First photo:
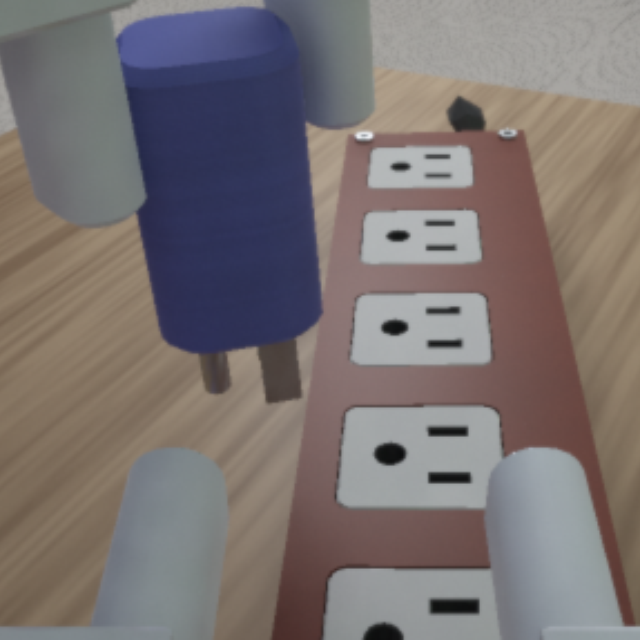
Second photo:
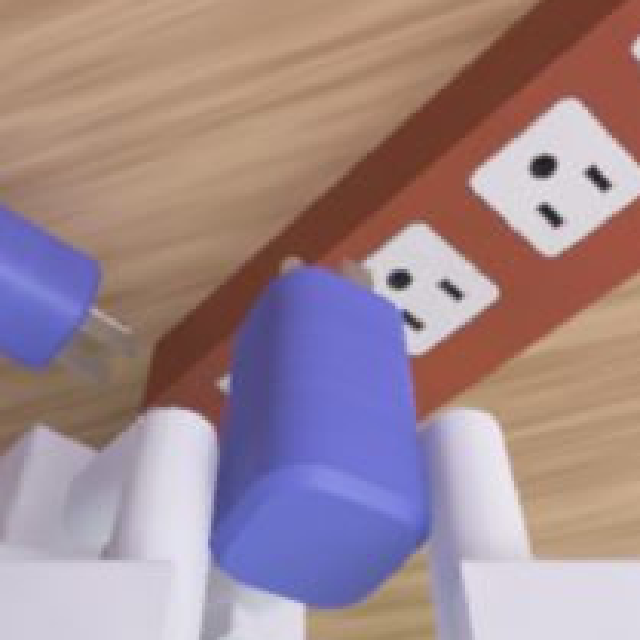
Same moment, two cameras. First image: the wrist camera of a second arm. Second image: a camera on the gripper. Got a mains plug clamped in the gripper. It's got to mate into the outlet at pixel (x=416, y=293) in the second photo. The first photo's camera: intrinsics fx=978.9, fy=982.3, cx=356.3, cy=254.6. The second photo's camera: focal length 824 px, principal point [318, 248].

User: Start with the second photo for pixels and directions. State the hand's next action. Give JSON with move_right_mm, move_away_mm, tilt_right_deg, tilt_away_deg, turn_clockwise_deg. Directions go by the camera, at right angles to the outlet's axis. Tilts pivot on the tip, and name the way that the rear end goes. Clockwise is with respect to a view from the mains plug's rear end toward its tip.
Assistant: {"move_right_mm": 20.7, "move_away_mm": 21.8, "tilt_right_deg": 1, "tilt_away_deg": 0, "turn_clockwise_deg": 14}
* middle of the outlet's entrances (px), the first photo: [421, 453]
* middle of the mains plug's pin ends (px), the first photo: [251, 382]
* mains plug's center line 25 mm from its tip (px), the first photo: [233, 262]
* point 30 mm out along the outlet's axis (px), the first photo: [418, 322]
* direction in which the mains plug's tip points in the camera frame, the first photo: [0.06, 0.85, 0.52]
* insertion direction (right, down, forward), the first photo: [0.05, 0.86, 0.51]
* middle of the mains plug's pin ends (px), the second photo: [318, 277]
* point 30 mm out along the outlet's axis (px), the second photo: [432, 384]
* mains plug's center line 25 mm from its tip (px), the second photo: [318, 362]
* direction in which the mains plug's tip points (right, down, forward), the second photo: [0.00, -0.57, 0.82]
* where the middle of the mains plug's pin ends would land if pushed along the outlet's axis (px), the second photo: [317, 225]
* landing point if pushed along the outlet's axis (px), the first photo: [261, 462]
